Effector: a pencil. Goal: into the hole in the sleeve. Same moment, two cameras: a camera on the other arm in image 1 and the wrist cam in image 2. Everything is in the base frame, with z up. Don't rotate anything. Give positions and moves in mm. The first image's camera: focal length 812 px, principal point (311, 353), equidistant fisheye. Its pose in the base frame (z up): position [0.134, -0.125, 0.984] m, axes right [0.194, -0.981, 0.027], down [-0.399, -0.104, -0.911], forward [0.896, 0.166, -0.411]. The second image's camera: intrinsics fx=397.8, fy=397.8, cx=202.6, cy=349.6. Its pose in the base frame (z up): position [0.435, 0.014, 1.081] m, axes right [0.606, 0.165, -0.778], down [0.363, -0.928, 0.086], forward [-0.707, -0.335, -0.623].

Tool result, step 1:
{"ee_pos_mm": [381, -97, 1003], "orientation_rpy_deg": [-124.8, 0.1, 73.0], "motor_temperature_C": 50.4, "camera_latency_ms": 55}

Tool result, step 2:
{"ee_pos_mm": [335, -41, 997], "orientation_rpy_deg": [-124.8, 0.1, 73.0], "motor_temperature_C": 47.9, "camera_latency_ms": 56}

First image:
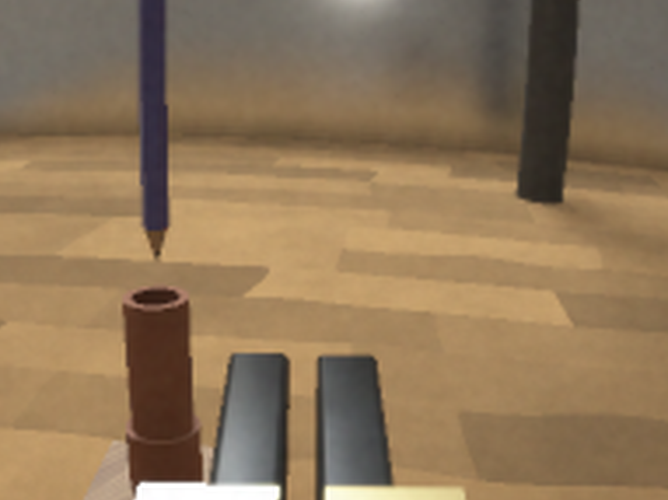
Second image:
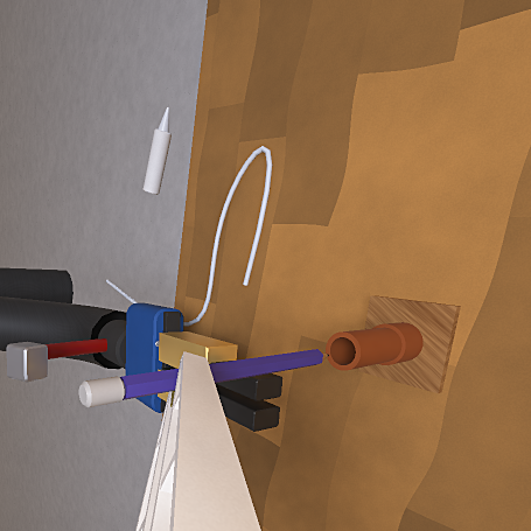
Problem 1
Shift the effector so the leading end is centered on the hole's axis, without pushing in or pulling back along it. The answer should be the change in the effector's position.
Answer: [0, 1, 0]
